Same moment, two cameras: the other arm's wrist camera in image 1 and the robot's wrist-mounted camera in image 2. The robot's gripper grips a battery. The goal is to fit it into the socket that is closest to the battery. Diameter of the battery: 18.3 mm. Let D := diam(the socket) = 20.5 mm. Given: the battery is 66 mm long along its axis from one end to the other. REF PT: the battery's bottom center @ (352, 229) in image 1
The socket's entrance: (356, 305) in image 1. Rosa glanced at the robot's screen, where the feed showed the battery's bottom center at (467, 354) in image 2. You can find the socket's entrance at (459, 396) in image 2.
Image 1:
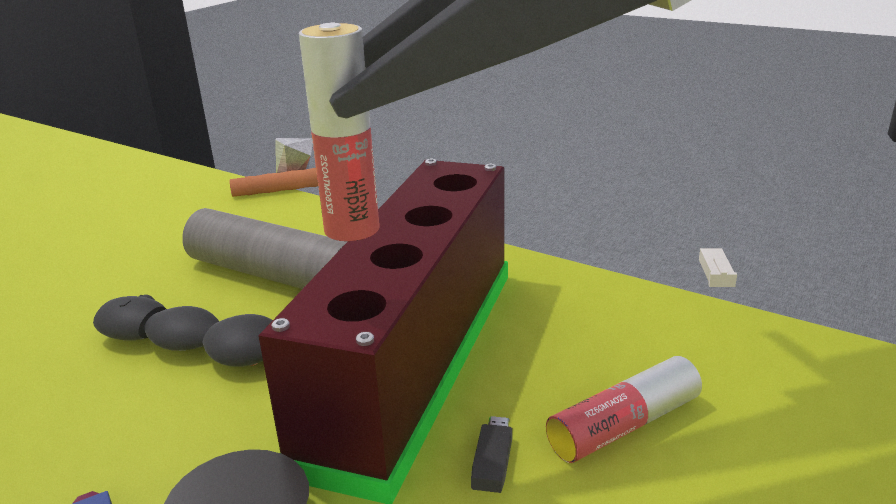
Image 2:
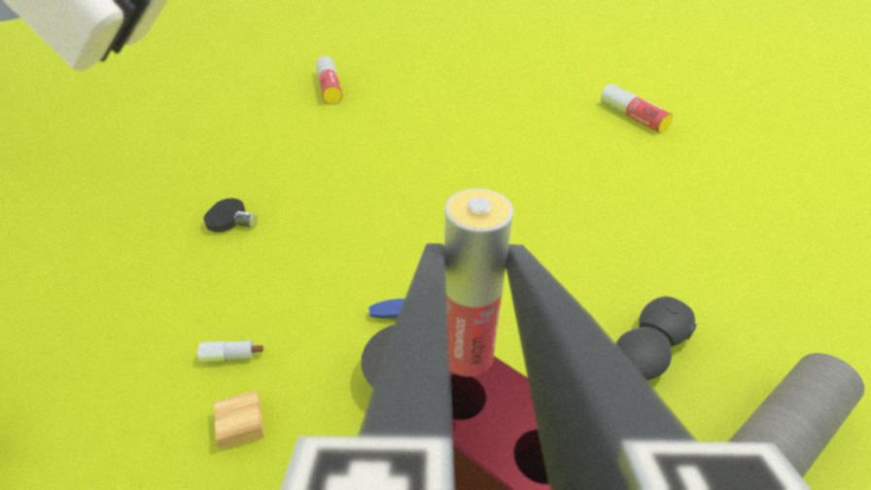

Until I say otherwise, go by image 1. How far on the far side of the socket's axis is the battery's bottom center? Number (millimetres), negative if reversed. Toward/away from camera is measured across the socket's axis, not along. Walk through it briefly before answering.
Image 1: bottom at (352, 229), socket at (356, 305)
Image 2: bottom at (467, 354), socket at (459, 396)
Let g be the gap along the axis, d the offset away from image 1's camera, and s the offset to the right in image 1
s ≈ 1.2 mm
In image 1 it looks 25.1 mm out along the axis: 0.85 g + 0.52 d = 25.1
In image 2 it looks 1.5 mm across the axis (right is positive): 0.99 d - 0.12 s = 1.5
Solving: g = 28.5 mm, d = 1.7 mm
Answer: 1.7
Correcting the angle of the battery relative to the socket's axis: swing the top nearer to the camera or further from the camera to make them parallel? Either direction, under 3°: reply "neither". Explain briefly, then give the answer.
Bottom at (352, 229)
50 mm back along its center line: (335, 80)
If it were straight, that would be at (335, 80)
The difference has a component of 0.0 px nearer to the camera
At about 0.88 px/mm, that's 0.0 / 0.88 = 0.0 mm
Its top leans asin(0.0 / 50) = 0° that way
Answer: neither
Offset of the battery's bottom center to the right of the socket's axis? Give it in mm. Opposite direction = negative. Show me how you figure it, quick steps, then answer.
Bottom at (352, 229), socket at (356, 305)
Gap along the axis ≈ 28.5 mm
Pushed straight in, it lands at (360, 302)
Its miss has a component of 3.4 px to the right
Scale that way ≈ 2.9 px/mm
Offset = 3.4 / 2.9 = 1.2 mm
Answer: 1.2
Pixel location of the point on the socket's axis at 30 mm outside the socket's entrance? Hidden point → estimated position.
(348, 227)
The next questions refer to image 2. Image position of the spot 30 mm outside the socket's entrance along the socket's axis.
(463, 348)
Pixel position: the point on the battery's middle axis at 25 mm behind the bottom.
(471, 306)
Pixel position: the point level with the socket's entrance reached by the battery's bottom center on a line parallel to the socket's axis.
(463, 399)
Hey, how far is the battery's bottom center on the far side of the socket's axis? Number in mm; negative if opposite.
-1.4
